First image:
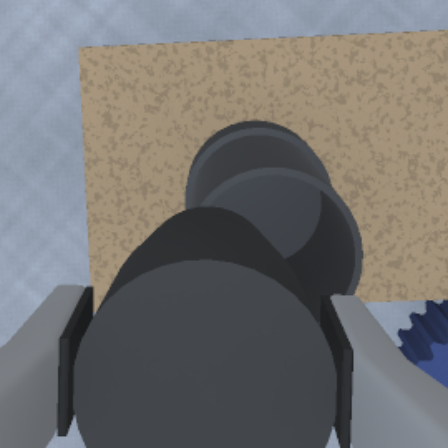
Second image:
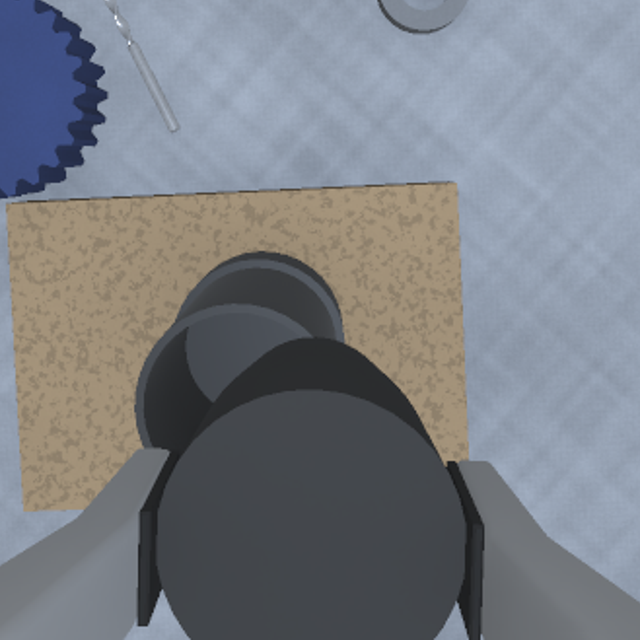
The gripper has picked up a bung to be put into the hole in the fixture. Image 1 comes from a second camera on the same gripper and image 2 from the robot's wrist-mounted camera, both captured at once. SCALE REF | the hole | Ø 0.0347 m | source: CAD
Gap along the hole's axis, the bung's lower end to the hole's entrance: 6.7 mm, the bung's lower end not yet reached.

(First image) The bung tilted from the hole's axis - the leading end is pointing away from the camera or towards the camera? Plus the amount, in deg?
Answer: 0°
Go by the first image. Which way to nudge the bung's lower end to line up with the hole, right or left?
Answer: right
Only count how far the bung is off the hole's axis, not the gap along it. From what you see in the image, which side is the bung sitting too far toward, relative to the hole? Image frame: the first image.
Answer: The left
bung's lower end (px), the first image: [207, 272]
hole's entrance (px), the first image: [273, 255]
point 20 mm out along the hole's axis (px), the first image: [284, 296]
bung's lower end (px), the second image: [313, 415]
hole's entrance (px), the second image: [237, 407]
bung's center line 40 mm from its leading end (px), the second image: [310, 540]
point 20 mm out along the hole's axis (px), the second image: [222, 453]
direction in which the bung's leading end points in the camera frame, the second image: [0.03, -0.02, 1.00]
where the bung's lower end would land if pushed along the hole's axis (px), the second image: [314, 401]
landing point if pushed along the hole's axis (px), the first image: [207, 260]
